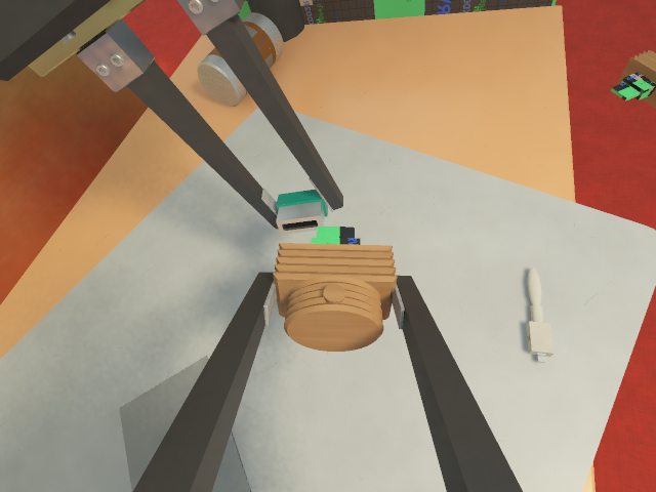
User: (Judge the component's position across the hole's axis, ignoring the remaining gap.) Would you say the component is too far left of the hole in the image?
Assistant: No
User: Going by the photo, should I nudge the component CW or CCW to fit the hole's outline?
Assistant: Nudge it 11° CCW.
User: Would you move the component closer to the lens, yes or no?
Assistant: No
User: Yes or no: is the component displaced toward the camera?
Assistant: Yes
